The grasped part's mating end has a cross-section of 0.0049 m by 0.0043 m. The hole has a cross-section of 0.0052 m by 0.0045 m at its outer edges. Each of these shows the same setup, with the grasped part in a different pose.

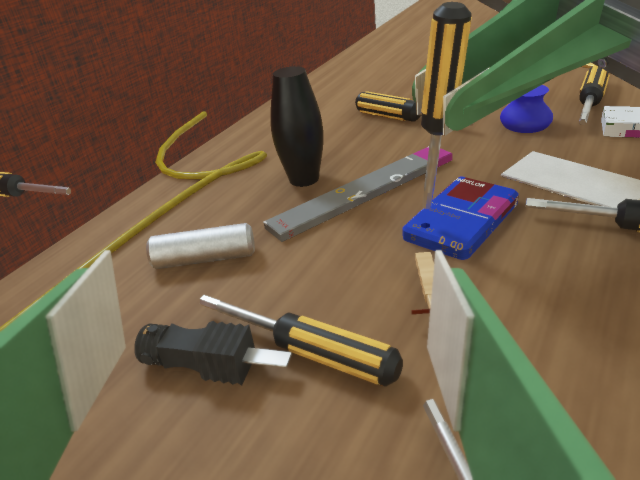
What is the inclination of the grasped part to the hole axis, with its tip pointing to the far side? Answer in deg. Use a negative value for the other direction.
+4
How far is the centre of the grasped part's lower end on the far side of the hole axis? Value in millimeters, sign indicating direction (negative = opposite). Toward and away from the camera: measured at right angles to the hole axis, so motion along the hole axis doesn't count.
+1.0
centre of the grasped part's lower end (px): (426, 206)
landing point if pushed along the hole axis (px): (426, 224)
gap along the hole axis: 10.5 mm

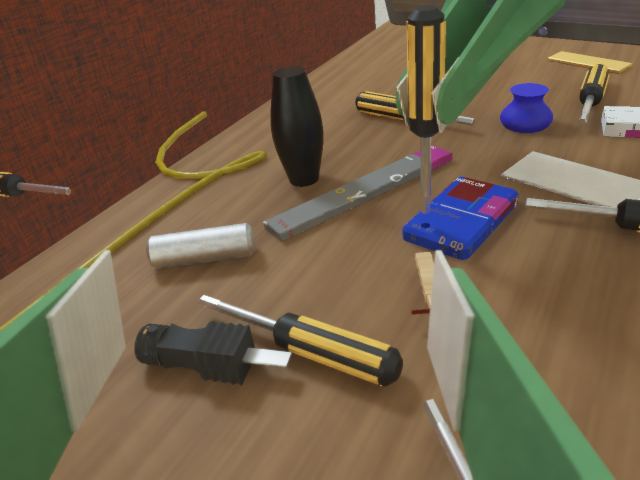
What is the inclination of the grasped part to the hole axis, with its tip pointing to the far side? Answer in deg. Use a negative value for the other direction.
0
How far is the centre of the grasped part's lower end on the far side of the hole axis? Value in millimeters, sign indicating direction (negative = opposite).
0.0
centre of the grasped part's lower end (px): (425, 211)
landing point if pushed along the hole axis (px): (425, 225)
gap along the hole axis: 8.2 mm

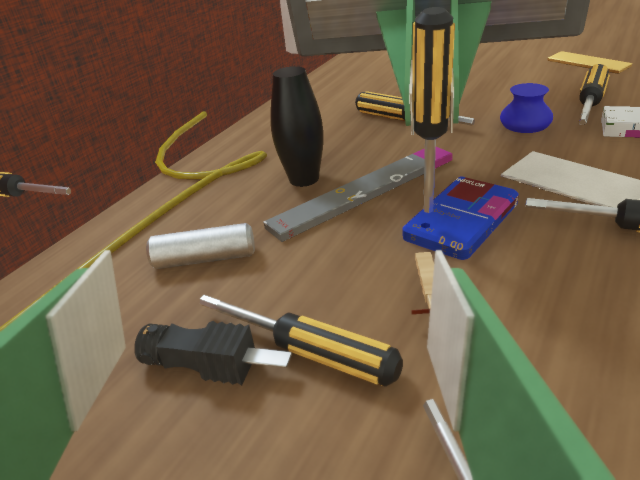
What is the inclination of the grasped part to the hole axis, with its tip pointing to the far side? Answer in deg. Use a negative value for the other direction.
+5
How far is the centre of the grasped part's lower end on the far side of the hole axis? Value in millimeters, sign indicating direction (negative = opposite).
-0.7
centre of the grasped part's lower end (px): (428, 210)
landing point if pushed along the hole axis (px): (428, 226)
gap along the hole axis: 9.4 mm

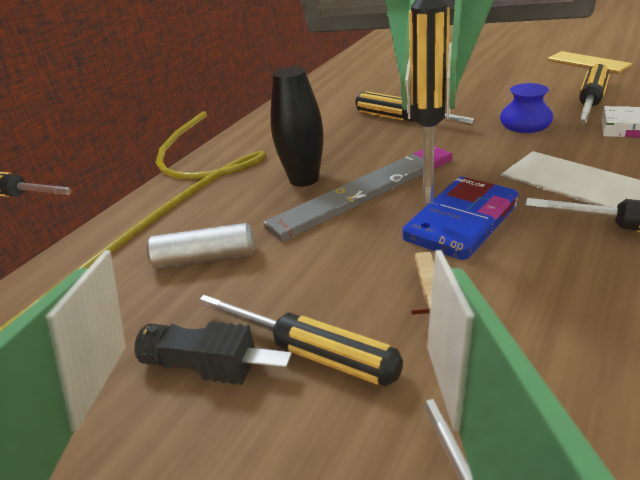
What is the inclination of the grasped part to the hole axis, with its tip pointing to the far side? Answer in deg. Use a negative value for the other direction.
0
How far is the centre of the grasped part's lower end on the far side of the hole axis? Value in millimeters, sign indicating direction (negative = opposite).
+3.7
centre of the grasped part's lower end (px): (428, 201)
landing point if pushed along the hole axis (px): (428, 221)
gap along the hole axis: 11.7 mm

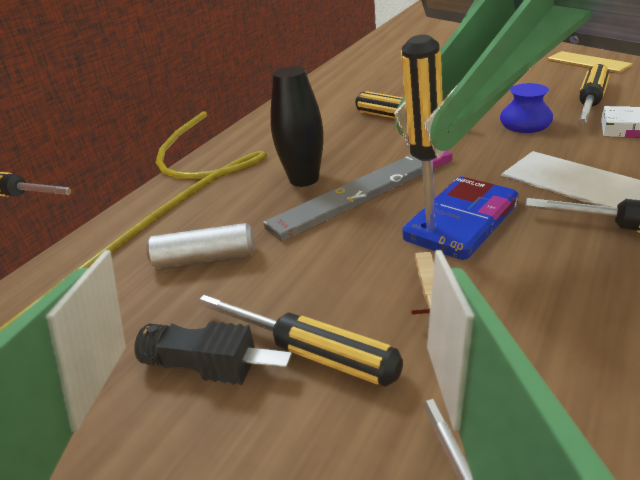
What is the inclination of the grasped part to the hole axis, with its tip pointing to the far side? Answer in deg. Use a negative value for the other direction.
+6
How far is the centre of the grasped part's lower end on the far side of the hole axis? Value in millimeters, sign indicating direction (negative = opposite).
-1.8
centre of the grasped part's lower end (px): (431, 226)
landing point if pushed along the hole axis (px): (431, 227)
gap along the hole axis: 0.4 mm

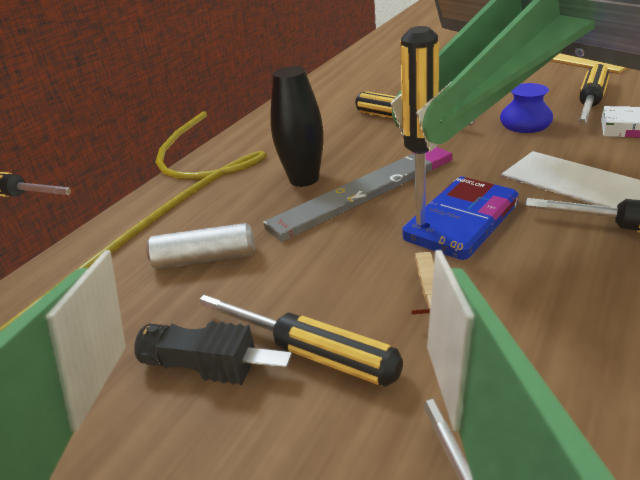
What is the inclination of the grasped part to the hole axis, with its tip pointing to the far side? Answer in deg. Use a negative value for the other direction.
+3
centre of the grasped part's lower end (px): (420, 222)
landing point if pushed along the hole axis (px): (420, 225)
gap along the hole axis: 1.7 mm

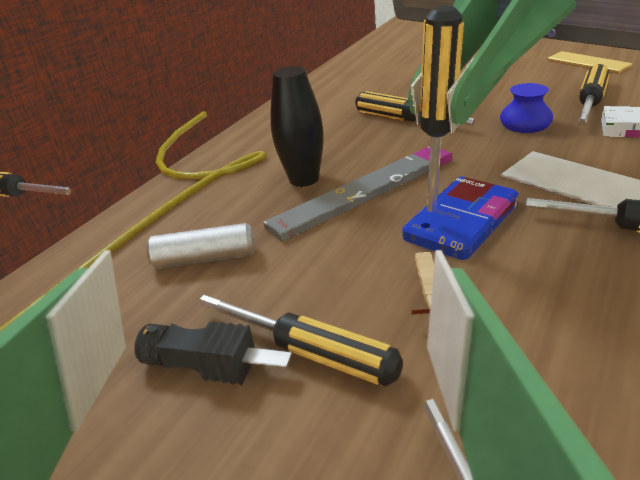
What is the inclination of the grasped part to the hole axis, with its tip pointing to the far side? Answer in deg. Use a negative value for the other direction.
+1
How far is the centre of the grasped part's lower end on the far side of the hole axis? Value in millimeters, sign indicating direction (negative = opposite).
+2.5
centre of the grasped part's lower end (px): (431, 210)
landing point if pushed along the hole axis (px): (431, 222)
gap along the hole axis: 7.7 mm

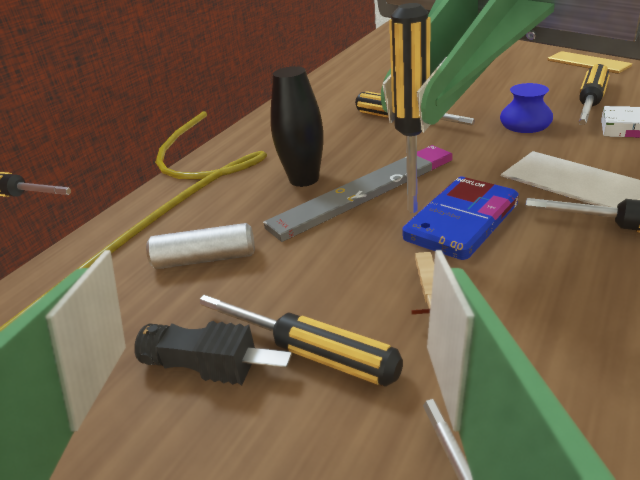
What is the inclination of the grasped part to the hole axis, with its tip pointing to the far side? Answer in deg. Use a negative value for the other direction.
0
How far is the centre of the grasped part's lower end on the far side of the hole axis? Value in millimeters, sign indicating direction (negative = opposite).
-2.2
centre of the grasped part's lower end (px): (412, 210)
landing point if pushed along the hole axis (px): (412, 228)
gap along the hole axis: 10.2 mm
